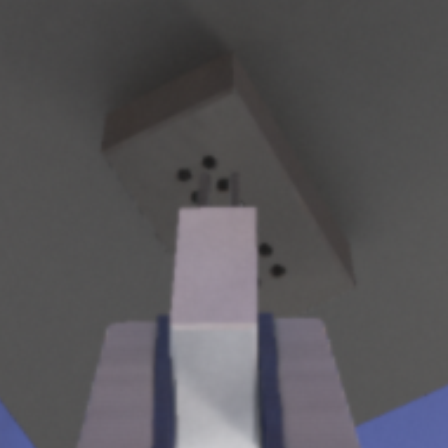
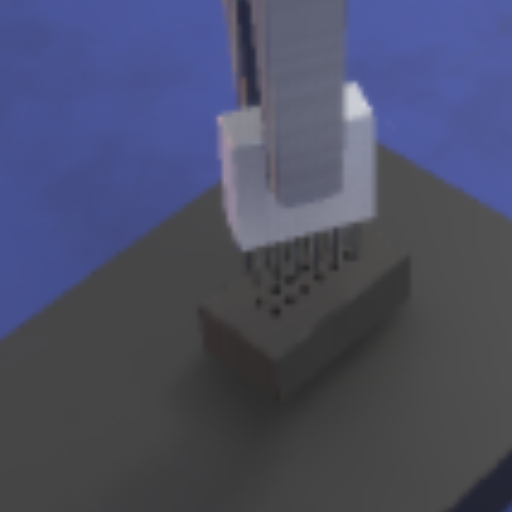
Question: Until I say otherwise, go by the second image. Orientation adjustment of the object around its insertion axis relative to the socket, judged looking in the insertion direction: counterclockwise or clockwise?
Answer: counterclockwise
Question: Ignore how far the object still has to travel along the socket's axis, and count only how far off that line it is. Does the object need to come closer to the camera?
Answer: No.
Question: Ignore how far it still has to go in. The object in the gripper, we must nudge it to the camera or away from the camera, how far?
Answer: Away from the camera, 1 mm.
